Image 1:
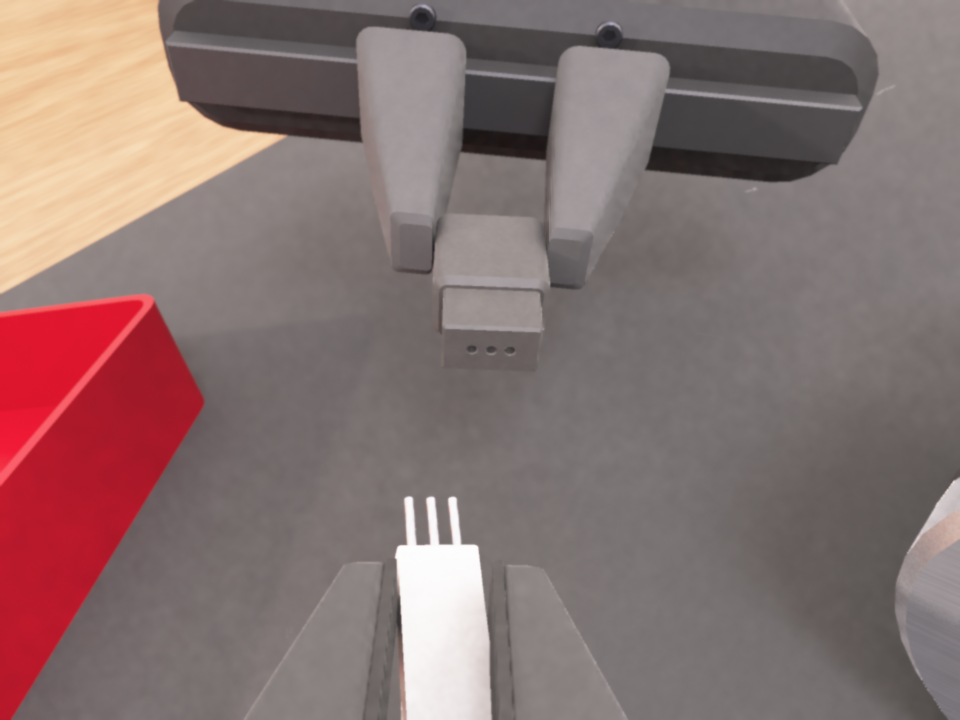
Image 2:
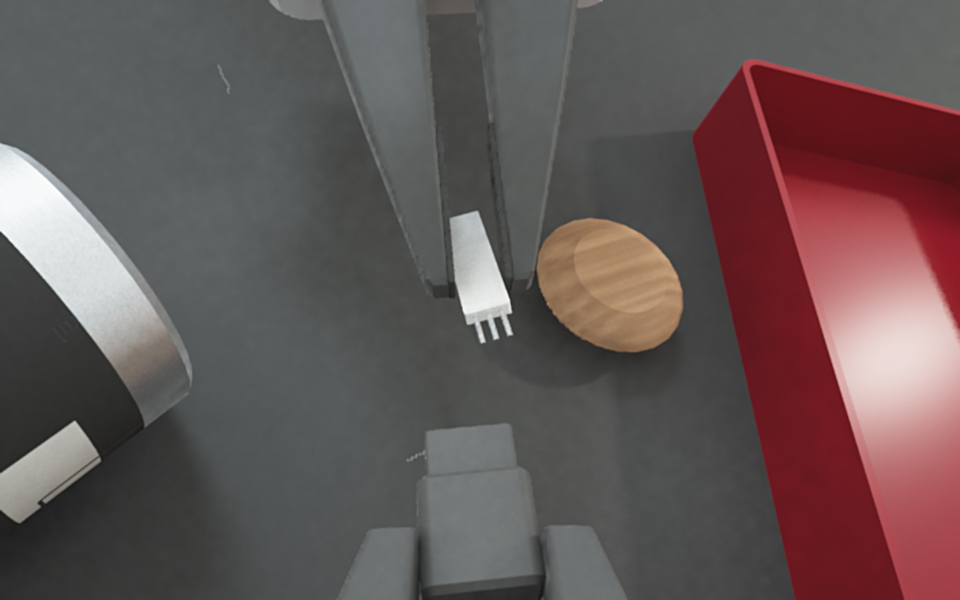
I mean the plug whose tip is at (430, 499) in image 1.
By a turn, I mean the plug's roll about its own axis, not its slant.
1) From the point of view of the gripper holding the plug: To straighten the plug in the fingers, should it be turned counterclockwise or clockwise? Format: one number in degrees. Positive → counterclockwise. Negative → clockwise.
9

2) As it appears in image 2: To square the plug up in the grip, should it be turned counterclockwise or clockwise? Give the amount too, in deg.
clockwise, 9°

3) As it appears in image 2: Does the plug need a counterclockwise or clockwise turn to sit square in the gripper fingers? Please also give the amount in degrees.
clockwise, 9°
